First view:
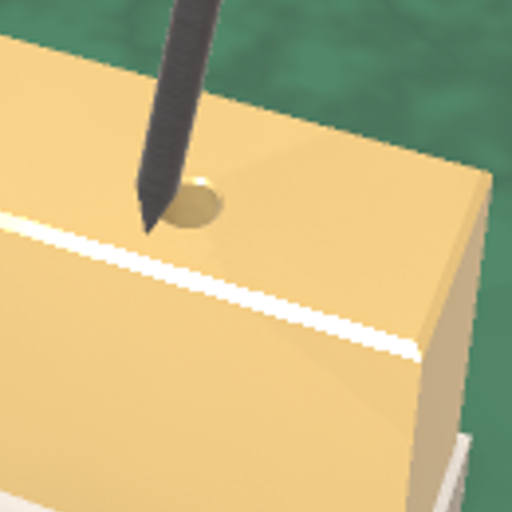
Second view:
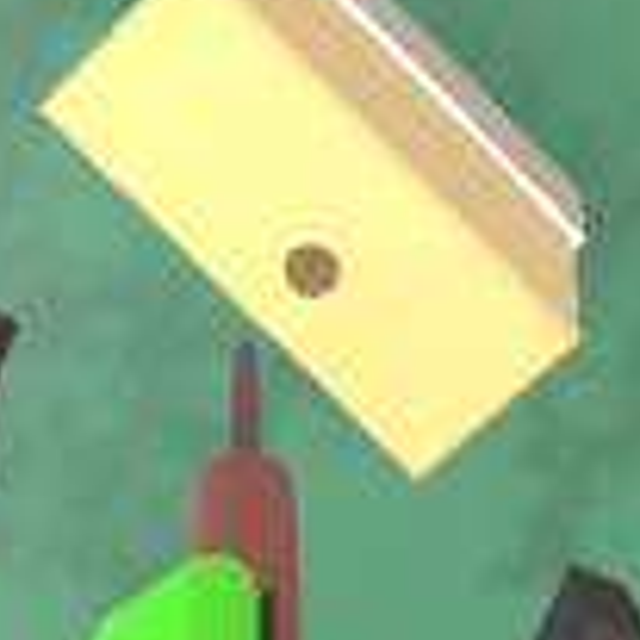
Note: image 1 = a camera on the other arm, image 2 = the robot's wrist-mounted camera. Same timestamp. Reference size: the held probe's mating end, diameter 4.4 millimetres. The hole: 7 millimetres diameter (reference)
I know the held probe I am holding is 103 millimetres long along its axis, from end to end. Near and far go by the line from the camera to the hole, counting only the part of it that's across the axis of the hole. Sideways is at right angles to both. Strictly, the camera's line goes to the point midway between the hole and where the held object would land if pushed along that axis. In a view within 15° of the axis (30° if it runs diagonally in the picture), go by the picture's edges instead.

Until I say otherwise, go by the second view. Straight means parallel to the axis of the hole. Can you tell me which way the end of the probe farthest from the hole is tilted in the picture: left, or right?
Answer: Right
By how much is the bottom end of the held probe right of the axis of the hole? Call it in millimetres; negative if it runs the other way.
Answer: -4
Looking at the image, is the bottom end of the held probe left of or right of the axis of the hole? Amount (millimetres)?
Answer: 4 mm left
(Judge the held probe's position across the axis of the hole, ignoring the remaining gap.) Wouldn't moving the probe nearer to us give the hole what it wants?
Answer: Yes
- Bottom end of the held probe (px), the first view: [147, 231]
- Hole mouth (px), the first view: [188, 202]
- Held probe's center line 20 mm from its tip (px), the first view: [178, 88]
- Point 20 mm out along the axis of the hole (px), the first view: [188, 63]
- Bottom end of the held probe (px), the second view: [246, 339]
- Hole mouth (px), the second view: [312, 272]
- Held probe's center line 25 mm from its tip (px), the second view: [245, 427]
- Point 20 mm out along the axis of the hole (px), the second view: [291, 322]
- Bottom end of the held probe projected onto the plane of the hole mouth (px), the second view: [253, 325]
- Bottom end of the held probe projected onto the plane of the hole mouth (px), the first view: [148, 269]
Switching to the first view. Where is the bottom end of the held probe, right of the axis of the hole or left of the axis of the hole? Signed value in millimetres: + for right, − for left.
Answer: -4
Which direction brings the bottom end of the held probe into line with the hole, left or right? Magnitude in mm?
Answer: 4 mm right
